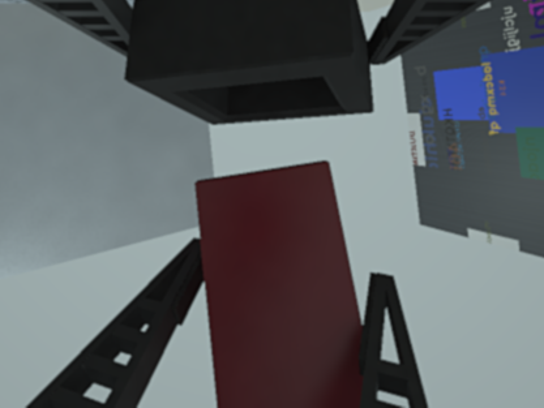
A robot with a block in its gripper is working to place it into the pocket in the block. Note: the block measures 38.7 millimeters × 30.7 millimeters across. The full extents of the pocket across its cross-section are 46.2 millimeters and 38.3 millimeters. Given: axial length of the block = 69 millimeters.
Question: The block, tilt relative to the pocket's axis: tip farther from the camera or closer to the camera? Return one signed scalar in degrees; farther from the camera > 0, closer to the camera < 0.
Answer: 0
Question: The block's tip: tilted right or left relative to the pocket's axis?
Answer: Left
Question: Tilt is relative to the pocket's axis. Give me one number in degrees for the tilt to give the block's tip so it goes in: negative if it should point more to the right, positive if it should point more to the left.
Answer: -9°
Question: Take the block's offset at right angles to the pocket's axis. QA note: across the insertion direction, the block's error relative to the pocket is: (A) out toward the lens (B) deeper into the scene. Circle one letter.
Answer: A
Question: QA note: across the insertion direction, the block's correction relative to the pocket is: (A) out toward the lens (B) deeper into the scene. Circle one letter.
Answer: B
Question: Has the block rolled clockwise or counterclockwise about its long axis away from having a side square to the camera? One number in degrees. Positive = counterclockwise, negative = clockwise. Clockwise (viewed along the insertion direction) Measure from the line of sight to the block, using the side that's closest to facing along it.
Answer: -2
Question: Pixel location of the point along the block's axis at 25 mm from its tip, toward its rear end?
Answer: (274, 259)
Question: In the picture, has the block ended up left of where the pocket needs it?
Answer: Yes
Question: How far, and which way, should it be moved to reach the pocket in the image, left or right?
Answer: 1 mm right
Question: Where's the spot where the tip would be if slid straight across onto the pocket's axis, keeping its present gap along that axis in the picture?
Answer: (266, 177)
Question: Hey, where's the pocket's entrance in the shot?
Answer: (266, 102)
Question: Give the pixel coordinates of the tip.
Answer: (261, 175)
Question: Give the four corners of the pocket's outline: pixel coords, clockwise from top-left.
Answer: (179, 93), (320, 78), (341, 111), (227, 120)
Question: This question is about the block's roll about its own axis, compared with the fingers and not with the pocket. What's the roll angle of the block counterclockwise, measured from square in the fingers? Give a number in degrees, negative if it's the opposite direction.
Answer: -20
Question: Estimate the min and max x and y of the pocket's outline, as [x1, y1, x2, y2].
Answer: [179, 78, 341, 120]
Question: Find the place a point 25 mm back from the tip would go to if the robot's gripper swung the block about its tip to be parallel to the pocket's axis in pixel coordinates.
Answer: (261, 260)
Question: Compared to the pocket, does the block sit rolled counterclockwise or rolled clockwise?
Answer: Clockwise
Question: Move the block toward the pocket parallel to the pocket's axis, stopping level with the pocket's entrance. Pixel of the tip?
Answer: (262, 99)
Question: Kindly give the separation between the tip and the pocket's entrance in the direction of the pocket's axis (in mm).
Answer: 25
